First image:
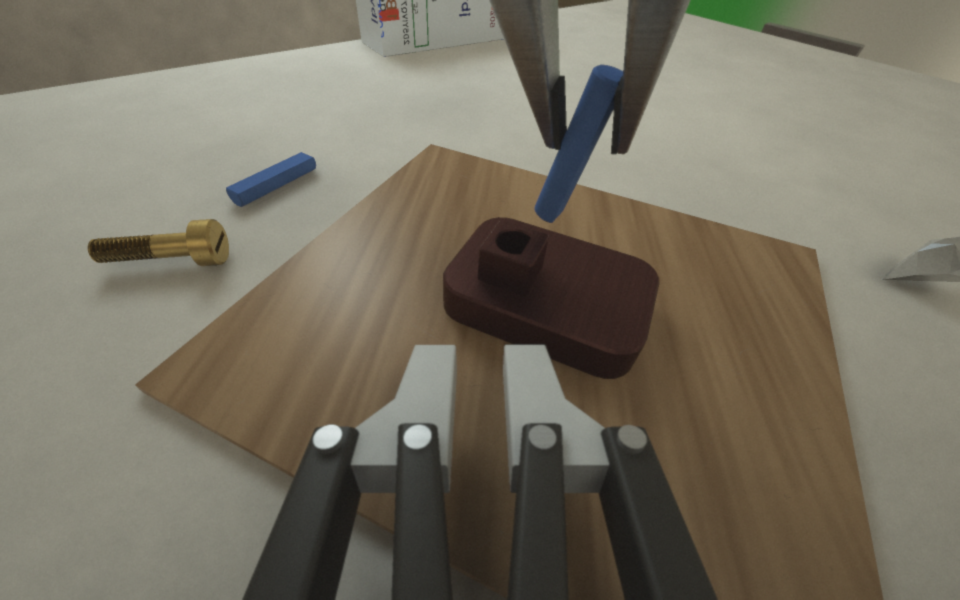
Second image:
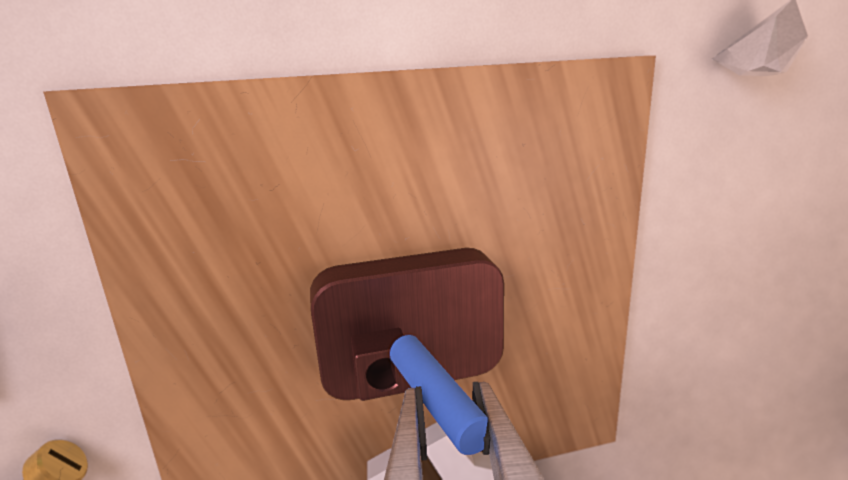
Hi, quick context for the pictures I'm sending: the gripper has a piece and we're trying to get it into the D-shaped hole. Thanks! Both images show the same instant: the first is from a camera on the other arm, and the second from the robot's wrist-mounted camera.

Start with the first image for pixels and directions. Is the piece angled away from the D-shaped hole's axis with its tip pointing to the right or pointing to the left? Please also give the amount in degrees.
left, 11 deg
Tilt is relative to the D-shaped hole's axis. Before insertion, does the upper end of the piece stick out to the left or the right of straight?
right
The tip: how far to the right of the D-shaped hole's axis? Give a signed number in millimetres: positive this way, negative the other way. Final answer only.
7.9
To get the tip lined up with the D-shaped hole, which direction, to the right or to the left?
left
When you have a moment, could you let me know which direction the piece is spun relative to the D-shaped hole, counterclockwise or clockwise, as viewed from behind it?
Clockwise
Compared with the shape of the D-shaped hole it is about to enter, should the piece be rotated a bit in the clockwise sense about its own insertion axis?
No
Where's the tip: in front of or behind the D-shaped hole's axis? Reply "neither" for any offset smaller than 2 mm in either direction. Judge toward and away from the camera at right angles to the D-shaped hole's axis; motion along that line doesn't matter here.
behind
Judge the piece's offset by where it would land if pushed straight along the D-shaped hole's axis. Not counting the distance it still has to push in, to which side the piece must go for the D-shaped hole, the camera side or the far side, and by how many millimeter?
To the camera side, 8.5 mm.
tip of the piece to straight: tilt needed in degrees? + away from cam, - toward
-2°
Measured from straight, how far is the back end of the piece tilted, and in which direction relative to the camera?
2°, toward the camera
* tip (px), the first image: (549, 213)
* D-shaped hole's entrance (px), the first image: (515, 241)
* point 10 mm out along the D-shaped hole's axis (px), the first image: (519, 210)
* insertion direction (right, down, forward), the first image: [-0.05, 0.68, 0.73]
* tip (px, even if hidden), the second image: (405, 349)
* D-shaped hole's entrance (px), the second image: (384, 374)
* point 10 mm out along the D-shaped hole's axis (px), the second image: (390, 396)
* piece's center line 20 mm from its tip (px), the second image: (438, 390)
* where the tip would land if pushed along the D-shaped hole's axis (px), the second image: (401, 340)
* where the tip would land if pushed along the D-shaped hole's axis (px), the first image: (546, 227)
